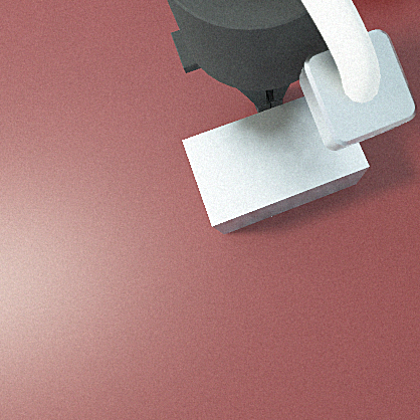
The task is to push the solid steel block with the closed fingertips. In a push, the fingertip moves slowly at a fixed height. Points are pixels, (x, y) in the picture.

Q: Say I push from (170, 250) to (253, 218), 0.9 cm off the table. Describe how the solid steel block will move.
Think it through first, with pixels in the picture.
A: In the picture, it goes mostly right.
The center of mass is at (276, 163). Projected to the push's height, it's at (276, 169).
The push's line passes below the center of mass.
Pushing right, below the center of mass, turns it counterclockwise.
Answer: It slides, and turns counterclockwise by about 15° (seen from above).
